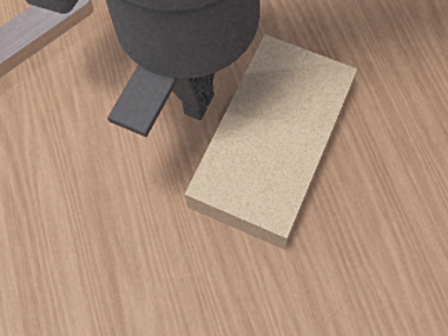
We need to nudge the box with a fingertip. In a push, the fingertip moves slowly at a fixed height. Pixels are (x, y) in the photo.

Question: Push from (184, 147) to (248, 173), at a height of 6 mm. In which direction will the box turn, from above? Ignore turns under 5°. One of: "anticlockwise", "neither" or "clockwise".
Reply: anticlockwise
